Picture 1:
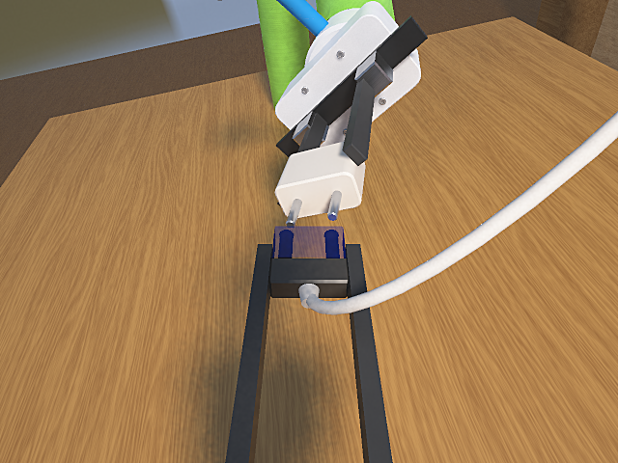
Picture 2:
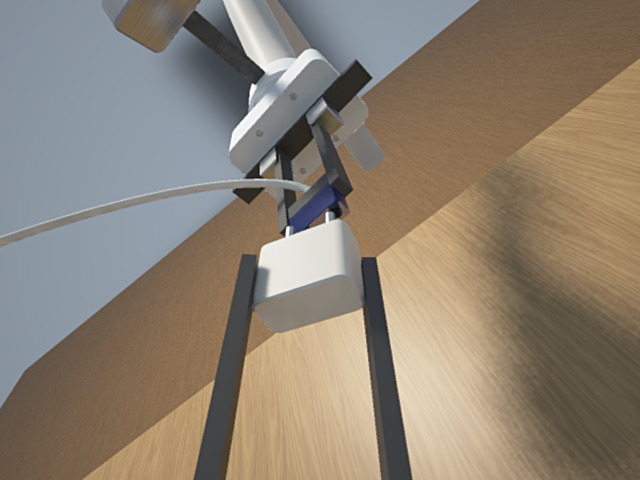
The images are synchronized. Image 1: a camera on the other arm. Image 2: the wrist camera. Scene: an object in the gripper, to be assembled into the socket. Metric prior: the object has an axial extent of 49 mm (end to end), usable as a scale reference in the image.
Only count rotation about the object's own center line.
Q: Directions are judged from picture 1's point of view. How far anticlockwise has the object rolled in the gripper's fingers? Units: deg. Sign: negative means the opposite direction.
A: -26

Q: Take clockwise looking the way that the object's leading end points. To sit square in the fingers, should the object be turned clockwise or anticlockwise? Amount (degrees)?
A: 26 deg clockwise

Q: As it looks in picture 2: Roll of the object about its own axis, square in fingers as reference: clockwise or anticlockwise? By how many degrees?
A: 26 deg anticlockwise

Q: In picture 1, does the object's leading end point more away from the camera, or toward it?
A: toward

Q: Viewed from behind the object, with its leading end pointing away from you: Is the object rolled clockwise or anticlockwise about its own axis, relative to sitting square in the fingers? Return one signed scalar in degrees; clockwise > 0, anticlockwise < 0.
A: -26
